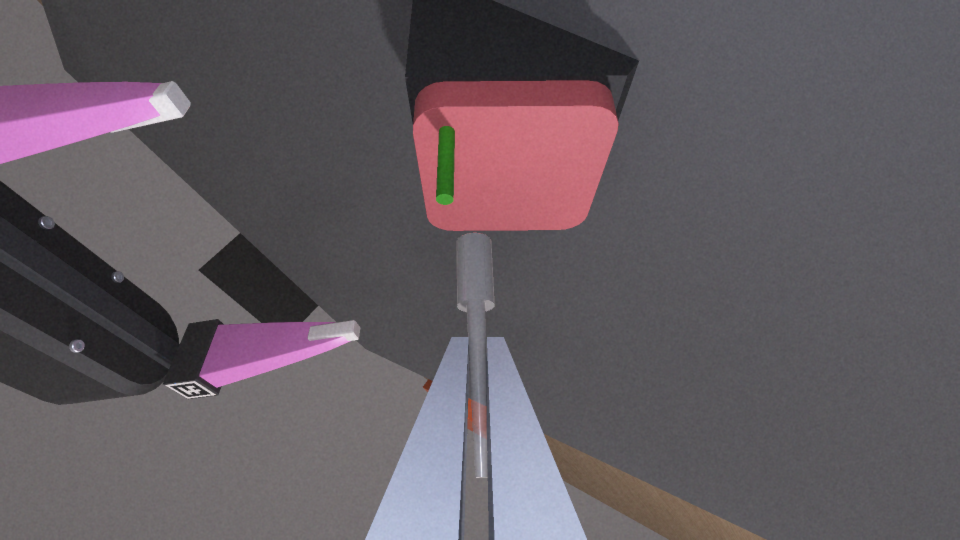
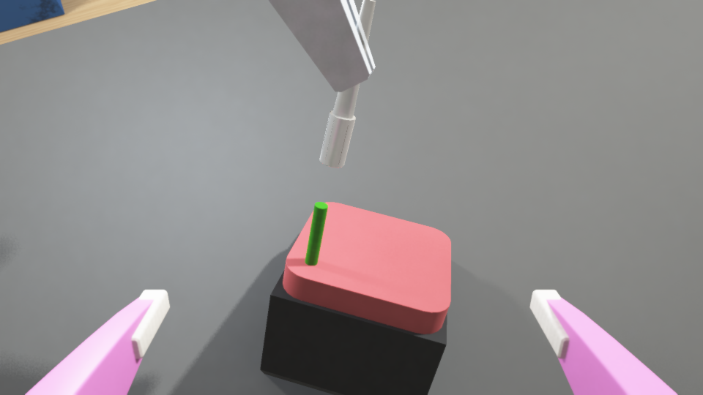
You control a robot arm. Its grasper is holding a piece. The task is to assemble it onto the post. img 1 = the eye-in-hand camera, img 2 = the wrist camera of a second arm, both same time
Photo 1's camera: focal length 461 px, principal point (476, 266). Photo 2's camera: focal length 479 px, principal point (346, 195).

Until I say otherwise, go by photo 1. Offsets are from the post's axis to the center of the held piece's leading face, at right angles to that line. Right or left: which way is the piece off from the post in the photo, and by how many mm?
Right, 9.1 mm

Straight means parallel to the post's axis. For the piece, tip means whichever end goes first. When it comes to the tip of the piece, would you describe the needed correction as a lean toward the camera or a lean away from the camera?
Away

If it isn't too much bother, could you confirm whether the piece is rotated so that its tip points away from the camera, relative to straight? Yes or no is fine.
No

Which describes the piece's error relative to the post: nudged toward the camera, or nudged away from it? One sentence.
It's nudged toward the camera.

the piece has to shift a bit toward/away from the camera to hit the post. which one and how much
away, 0.8 mm
